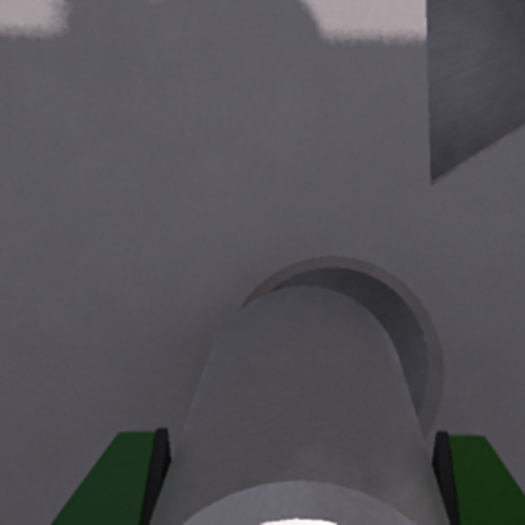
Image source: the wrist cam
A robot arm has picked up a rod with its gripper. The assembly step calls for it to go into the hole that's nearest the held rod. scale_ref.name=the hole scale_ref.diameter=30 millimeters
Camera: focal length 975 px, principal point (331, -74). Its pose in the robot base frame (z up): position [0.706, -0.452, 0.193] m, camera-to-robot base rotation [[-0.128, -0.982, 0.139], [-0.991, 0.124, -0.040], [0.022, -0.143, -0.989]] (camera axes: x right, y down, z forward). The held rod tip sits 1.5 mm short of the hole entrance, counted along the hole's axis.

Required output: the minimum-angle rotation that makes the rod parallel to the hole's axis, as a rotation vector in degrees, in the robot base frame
[0, 0, 0]
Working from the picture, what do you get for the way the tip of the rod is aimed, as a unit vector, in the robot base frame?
[0.00, 0.00, -1.00]
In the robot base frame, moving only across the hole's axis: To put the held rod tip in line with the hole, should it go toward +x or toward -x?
+x
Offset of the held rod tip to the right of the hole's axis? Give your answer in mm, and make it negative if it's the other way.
-4.4
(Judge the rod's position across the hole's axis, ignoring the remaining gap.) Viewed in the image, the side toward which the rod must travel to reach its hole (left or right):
Right
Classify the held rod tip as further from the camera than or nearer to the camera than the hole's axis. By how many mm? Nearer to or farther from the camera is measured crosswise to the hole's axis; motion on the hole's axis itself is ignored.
1.4 mm further
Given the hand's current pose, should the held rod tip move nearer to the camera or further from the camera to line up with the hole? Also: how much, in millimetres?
1.4 mm nearer
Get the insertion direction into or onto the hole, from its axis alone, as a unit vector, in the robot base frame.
[0.00, 0.00, -1.00]
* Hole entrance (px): (332, 372)
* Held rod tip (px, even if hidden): (303, 386)
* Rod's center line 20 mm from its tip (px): (302, 436)
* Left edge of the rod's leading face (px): (217, 390)
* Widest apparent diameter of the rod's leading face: 182 px
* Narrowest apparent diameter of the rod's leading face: 171 px
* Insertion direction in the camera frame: [-0.02, 0.14, 0.99]
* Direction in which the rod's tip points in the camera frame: [-0.02, 0.14, 0.99]
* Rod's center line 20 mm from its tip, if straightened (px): (302, 436)
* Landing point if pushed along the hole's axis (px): (303, 383)
